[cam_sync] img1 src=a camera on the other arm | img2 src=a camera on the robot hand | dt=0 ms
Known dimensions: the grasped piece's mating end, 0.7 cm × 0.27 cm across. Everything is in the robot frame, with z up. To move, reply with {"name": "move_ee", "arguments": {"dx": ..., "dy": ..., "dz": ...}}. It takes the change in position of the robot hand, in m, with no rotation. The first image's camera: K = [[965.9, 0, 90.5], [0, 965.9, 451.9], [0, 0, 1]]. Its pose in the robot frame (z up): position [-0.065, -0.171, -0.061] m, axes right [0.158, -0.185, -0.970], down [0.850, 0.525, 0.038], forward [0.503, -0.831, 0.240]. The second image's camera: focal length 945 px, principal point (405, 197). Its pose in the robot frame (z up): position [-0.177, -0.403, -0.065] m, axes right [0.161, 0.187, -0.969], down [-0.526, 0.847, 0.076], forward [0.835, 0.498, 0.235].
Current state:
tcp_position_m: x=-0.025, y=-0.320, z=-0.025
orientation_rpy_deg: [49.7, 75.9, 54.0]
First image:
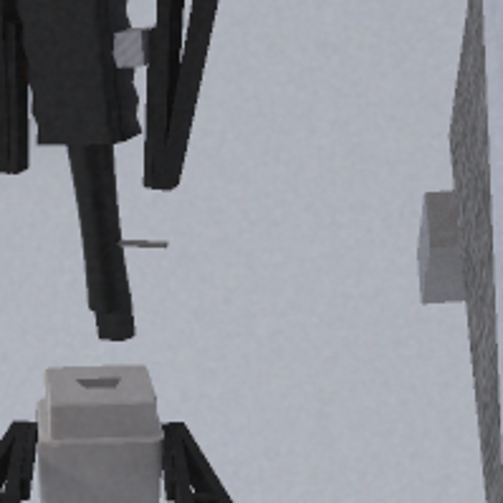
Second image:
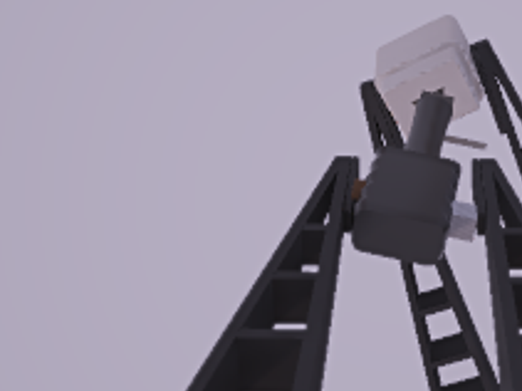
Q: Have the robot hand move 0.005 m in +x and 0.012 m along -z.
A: {"name": "move_ee", "arguments": {"dx": 0.005, "dy": 0.000, "dz": -0.012}}

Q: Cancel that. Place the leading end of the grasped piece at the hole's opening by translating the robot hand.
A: {"name": "move_ee", "arguments": {"dx": 0.007, "dy": 0.003, "dz": 0.003}}

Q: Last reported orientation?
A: [49.7, 75.9, 54.0]
